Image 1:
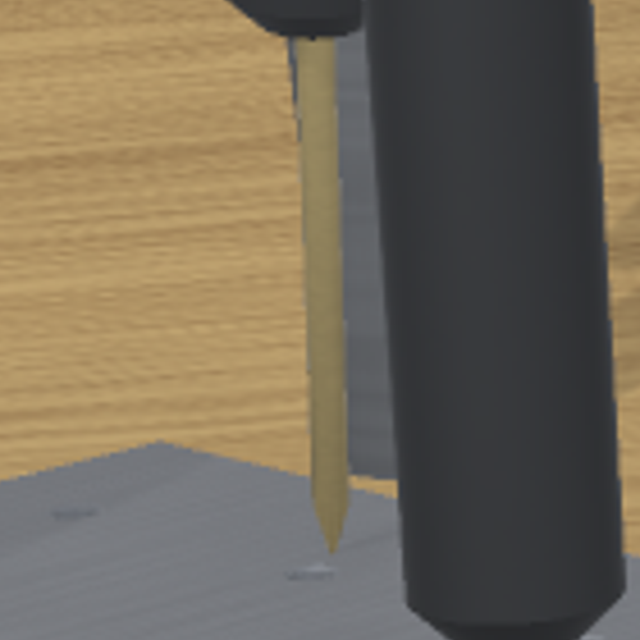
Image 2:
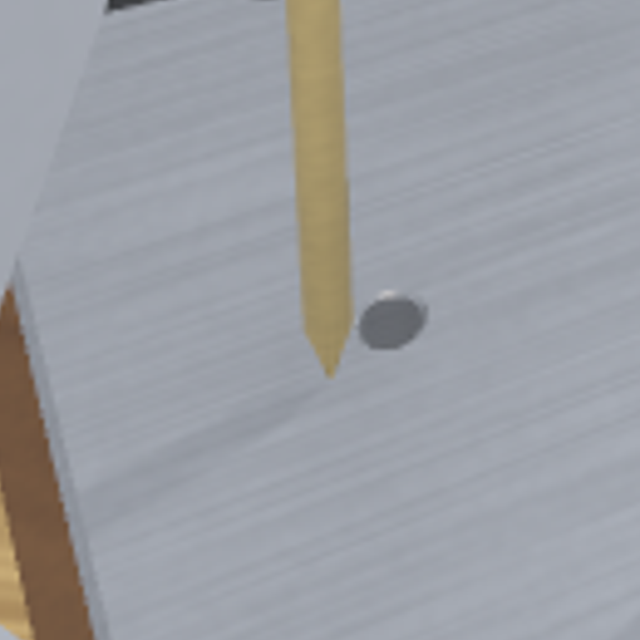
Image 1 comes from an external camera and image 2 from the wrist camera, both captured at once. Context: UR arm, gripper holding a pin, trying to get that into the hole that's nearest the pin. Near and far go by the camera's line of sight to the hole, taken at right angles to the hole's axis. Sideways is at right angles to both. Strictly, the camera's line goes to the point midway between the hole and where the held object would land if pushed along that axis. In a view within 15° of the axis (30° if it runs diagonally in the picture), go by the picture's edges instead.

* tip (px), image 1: x=332, y=553
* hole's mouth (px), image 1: x=311, y=573
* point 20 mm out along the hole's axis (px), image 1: x=284, y=219
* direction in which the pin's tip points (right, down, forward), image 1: [0.02, 0.86, 0.50]
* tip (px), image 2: x=330, y=375
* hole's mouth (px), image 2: x=390, y=319
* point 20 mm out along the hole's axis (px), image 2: x=346, y=35
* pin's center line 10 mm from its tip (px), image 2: x=322, y=199
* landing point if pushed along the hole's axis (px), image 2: x=331, y=377
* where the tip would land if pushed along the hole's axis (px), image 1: x=332, y=556

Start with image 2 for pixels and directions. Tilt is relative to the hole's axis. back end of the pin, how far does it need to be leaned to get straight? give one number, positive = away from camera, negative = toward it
-13°

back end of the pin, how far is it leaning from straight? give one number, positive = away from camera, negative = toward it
+13°

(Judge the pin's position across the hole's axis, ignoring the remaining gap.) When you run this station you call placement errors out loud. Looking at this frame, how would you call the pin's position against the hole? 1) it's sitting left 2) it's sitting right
1

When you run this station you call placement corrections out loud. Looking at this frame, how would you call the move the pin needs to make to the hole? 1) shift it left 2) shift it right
2

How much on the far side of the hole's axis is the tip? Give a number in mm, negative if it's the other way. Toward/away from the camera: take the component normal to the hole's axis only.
-2

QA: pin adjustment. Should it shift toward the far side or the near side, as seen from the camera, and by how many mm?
Far side, 2 mm

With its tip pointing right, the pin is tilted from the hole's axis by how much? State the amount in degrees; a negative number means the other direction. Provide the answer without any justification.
-5
